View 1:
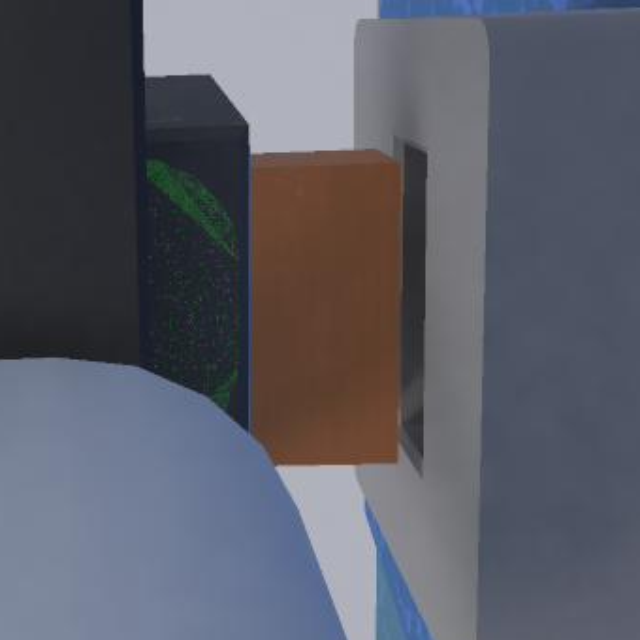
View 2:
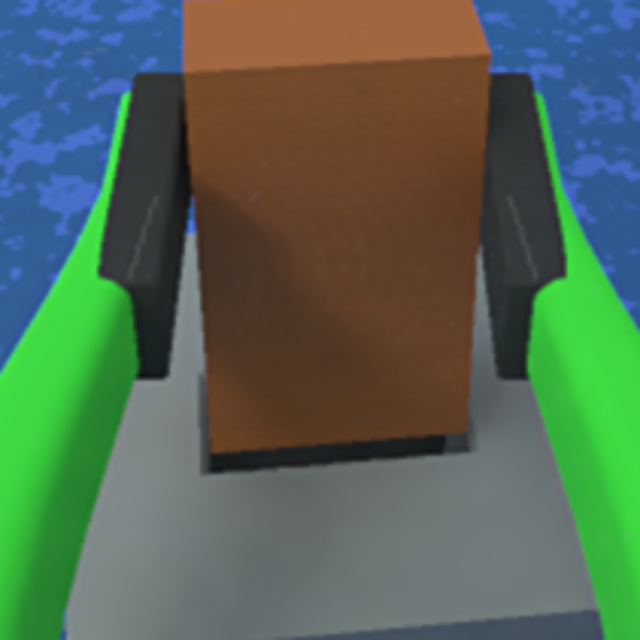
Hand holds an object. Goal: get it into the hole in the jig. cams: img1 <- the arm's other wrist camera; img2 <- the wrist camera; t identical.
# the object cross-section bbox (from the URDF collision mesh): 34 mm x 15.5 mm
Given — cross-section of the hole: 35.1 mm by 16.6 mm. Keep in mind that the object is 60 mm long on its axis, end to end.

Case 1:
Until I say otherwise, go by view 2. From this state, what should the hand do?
It's lined up and straight, so guide it straight in.
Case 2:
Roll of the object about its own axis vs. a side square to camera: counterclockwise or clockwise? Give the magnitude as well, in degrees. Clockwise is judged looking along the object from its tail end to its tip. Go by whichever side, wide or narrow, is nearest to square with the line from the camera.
counterclockwise, 5.5°
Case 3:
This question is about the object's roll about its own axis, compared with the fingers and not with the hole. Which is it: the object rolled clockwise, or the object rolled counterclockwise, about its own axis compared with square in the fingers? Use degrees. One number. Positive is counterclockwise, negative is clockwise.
5.7
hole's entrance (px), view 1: [407, 301]
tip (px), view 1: [386, 301]
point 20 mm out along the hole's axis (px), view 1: [234, 306]
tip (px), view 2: [334, 397]
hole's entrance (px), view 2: [334, 410]
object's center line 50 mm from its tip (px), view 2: [332, 99]
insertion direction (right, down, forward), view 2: [0.01, 0.86, 0.51]
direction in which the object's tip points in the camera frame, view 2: [0.00, 0.86, 0.50]
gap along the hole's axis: 2.4 mm
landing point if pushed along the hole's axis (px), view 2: [334, 410]
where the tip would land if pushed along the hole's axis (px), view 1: [407, 301]
